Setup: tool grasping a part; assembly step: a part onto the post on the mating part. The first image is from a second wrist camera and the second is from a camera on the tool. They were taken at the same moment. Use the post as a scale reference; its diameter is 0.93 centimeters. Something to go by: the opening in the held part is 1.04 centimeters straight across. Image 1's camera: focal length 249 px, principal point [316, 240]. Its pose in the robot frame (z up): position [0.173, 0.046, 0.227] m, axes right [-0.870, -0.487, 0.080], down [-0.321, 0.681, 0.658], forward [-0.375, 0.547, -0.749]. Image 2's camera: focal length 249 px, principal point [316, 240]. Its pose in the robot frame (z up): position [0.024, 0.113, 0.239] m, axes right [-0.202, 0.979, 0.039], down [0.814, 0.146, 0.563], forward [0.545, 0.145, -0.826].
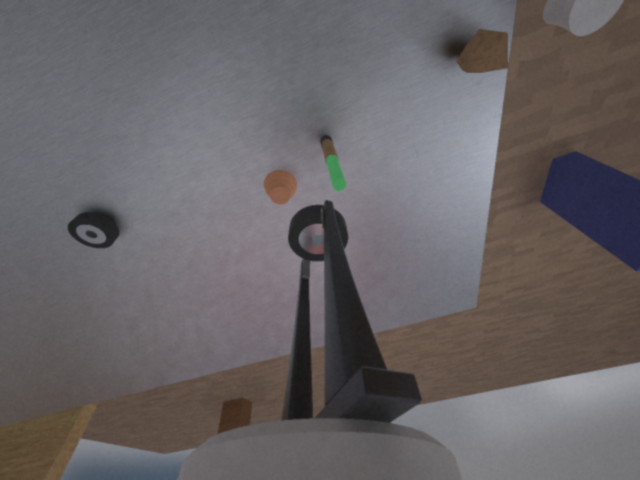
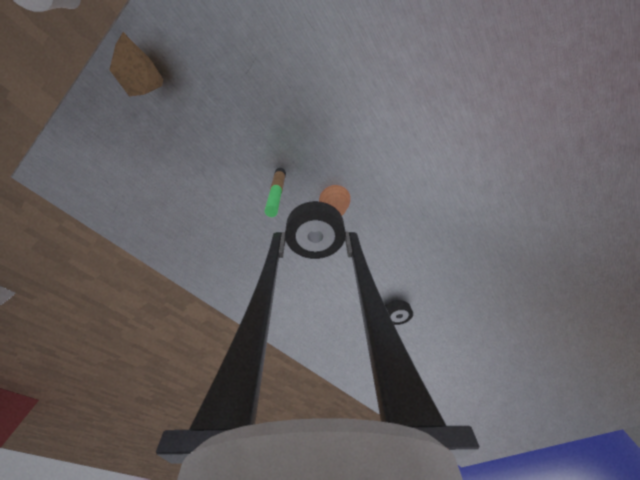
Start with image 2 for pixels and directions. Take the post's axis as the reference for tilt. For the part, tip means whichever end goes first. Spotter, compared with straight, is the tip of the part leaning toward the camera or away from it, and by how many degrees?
Toward the camera, 5°
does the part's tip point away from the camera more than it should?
no
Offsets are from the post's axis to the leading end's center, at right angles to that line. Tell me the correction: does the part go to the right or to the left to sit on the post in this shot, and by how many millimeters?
To the left, 31 millimeters
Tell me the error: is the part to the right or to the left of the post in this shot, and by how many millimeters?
To the right, 31 millimeters
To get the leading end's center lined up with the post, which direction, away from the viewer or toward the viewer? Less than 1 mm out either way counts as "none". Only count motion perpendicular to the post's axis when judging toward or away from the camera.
Toward
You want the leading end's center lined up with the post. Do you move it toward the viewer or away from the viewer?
Toward
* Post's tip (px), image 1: [339, 184]
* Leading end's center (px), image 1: [317, 228]
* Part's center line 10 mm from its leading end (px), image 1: [318, 237]
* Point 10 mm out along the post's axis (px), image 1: [341, 192]
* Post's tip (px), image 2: [271, 211]
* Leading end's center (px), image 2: [315, 225]
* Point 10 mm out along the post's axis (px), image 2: [269, 218]
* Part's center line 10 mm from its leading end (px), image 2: [315, 234]
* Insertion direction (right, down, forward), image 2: [-0.04, -0.56, 0.83]
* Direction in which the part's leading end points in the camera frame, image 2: [-0.01, -0.62, 0.78]
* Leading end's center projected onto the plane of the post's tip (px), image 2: [314, 218]
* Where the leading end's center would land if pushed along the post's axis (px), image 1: [316, 219]
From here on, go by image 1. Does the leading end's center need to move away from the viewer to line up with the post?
No
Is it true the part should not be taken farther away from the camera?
Yes
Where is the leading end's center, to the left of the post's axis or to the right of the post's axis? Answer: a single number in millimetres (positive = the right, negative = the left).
-20
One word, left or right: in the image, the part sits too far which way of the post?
left
